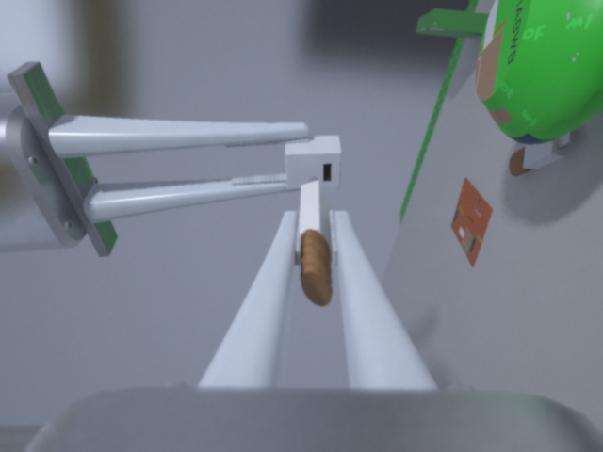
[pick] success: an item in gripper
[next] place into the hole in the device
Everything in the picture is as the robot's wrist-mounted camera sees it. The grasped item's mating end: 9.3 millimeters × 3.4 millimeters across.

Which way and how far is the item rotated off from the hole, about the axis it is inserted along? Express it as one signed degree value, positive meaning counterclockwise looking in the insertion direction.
+18°
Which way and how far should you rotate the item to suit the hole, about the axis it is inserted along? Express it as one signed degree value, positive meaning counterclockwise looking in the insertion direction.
-18°
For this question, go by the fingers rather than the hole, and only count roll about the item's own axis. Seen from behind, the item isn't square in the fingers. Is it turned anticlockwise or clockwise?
anticlockwise
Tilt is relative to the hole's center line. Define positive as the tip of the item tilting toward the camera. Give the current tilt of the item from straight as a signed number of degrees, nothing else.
-2
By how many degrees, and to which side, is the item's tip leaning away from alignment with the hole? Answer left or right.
2 degrees, right
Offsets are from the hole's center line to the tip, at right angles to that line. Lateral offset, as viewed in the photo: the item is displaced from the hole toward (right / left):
Left
